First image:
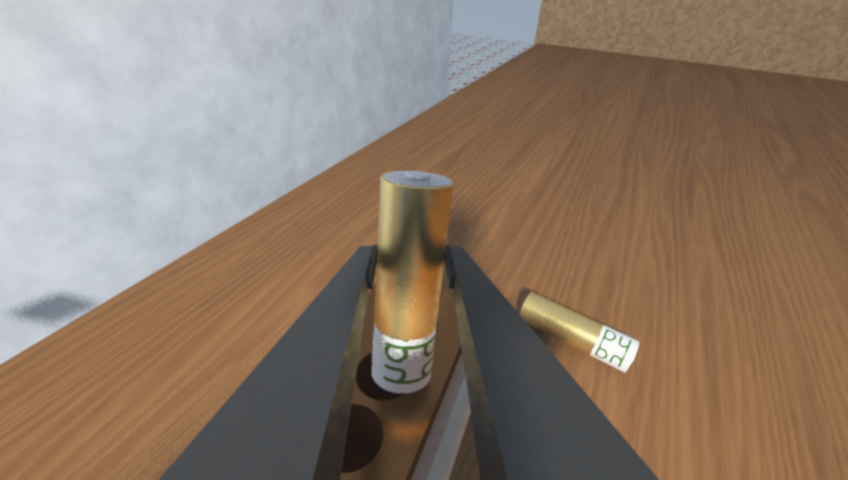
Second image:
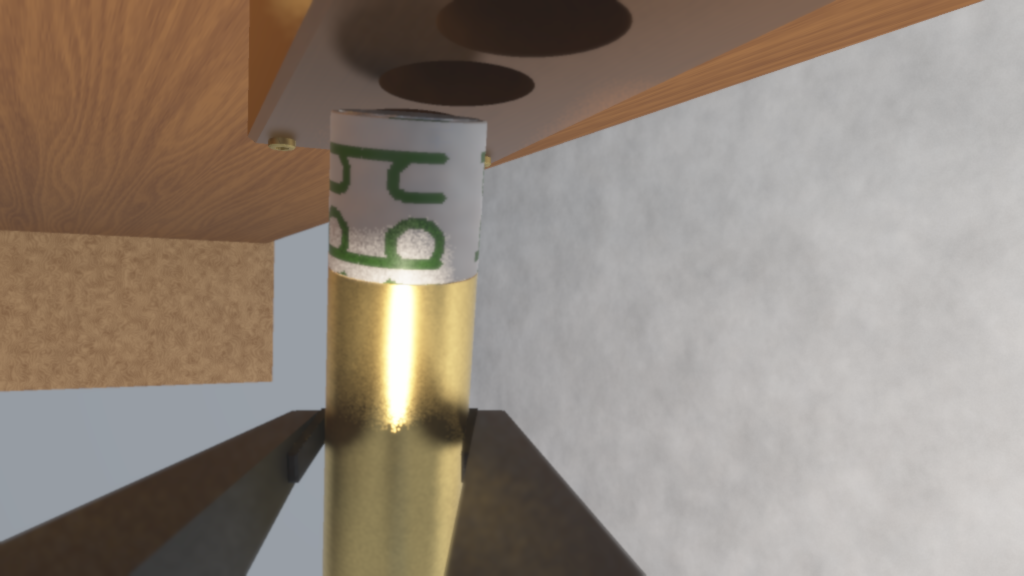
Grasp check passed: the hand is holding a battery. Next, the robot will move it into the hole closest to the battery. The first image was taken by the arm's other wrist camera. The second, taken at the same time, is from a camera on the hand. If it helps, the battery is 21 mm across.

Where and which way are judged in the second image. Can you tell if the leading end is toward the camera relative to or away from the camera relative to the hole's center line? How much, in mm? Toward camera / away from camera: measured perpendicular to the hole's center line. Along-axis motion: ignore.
toward, 2.1 mm
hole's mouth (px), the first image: (384, 373)
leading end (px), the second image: (410, 114)
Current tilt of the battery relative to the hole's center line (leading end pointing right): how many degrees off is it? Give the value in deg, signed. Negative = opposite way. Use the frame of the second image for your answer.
2.4
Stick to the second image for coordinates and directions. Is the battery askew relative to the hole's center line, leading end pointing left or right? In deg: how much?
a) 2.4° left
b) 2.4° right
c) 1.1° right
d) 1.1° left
b
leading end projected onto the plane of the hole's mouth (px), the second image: (410, 79)
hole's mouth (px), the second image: (457, 85)
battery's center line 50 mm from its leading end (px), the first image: (412, 242)
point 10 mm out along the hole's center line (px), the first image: (383, 356)
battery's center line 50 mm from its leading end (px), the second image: (396, 453)
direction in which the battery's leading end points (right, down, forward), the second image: [0.07, -0.97, -0.24]
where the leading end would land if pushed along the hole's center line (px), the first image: (401, 379)
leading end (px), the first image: (401, 372)
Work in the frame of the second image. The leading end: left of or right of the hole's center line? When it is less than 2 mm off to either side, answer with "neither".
left
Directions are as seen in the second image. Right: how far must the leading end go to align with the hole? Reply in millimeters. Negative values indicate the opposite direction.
6.4
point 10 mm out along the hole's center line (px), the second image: (456, 156)
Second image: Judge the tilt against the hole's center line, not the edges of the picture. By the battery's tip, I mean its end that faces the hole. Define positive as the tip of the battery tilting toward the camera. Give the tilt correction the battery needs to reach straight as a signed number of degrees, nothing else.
-16.3
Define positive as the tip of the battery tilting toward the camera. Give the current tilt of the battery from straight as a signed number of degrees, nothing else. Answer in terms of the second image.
16.3
